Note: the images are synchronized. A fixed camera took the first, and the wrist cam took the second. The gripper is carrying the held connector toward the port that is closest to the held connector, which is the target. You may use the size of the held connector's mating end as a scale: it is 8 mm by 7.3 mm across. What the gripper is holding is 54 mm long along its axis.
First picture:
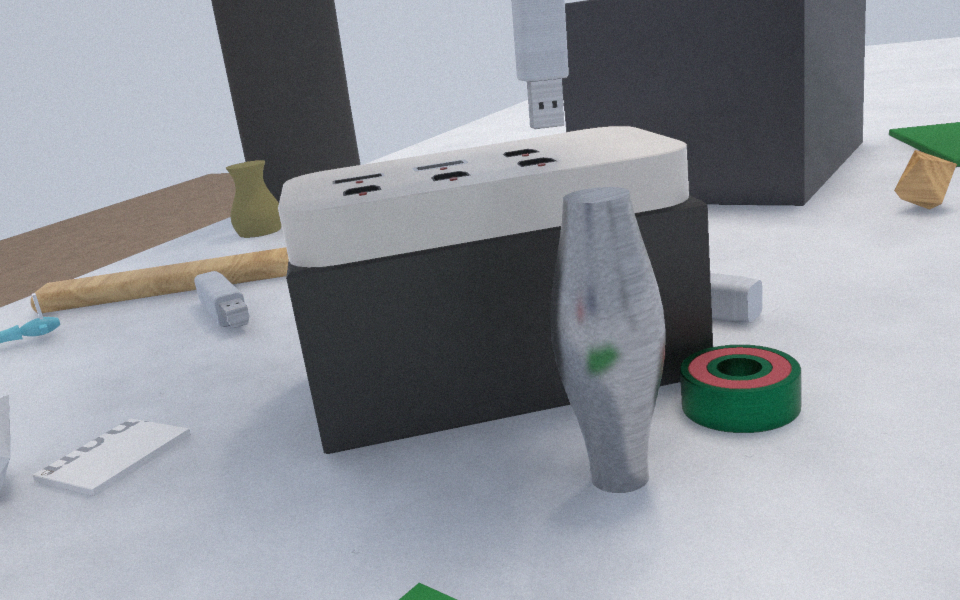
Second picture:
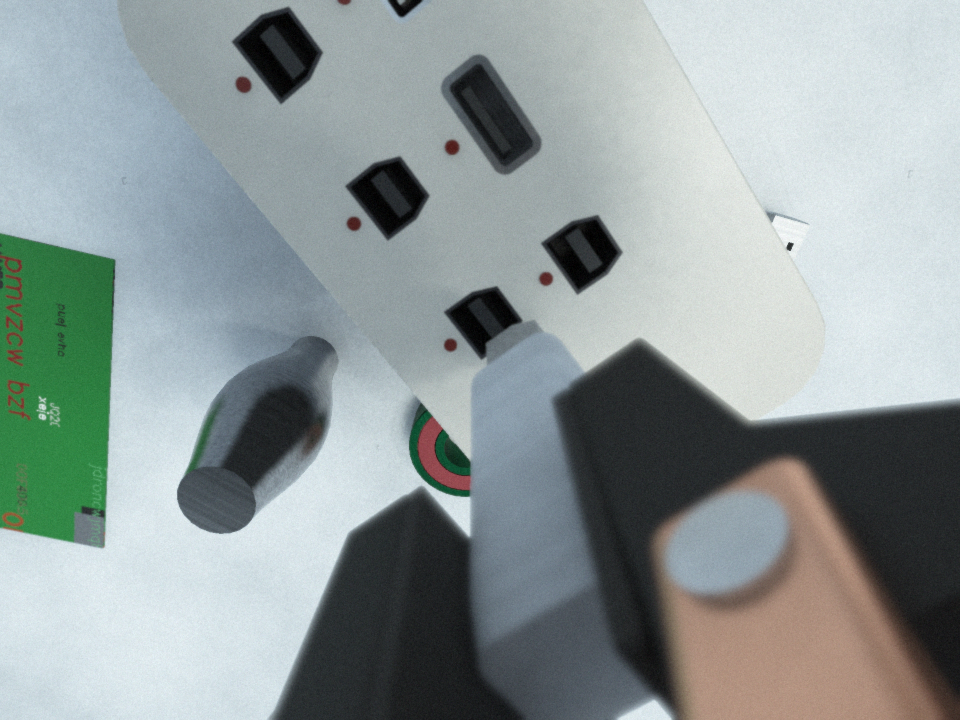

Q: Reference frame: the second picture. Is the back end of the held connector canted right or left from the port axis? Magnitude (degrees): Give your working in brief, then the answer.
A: Tip at x=524, y=349
50 mm back along its center line: x=576, y=621
If it were straight, that would be at x=556, y=605
The difference has a component of 20.2 px right
At about 14.61 px/mm, that's 20.2 / 14.61 = 1.4 mm
Its back end leans asin(1.4 / 50) = 2° that way, so its tip points left
Answer: 2° right
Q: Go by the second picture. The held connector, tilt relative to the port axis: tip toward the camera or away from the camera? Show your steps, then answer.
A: Tip at x=524, y=349
50 mm back along its center line: x=576, y=621
If it were straight, that would be at x=556, y=605
The difference has a component of 17.1 px away from the camera
At about 11.53 px/mm, that's 17.1 / 11.53 = 1.5 mm
Its back end leans asin(1.5 / 50) = 2° that way, so its tip points toward the camera
Answer: toward
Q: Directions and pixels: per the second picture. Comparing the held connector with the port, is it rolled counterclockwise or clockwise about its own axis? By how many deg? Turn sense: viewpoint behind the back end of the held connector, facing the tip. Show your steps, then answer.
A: Across its tip, its midline runs from x=503, y=364 to x=546, y=334
Matched to the port, that would run from x=503, y=363 to x=546, y=334
So it's rolled about 1° counterclockwise
Answer: 1° counterclockwise
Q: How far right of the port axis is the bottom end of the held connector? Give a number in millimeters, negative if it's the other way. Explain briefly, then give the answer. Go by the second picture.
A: Tip at x=524, y=349, port at x=486, y=320
Gap along the axis ≈ 8.0 mm
Pushed straight in, it lands at x=522, y=330
Its miss has a component of 35.5 px right
Scale that way ≈ 6.73 px/mm
Offset = 35.5 / 6.73 = 5.3 mm
Answer: 5.3
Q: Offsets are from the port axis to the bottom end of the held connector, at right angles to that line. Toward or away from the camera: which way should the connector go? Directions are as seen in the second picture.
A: Toward the camera
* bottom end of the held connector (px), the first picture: x=545, y=126
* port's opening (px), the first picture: x=535, y=161
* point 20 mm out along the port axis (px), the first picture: x=526, y=82
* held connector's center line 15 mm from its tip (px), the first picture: x=541, y=66
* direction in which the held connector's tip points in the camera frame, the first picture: [0.09, 0.95, 0.31]
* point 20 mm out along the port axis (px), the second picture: x=484, y=371
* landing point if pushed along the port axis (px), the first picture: x=548, y=157
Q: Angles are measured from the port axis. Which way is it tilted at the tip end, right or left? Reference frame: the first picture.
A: left
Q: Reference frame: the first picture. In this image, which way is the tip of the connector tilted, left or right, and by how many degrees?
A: Left, 2 degrees
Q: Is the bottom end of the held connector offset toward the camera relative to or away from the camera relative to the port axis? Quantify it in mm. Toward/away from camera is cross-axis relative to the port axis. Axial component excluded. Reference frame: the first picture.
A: 4.3 mm away
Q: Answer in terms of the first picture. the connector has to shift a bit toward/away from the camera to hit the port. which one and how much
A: toward, 4.3 mm
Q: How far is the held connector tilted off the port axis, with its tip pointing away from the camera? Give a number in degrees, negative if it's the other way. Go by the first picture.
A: -1
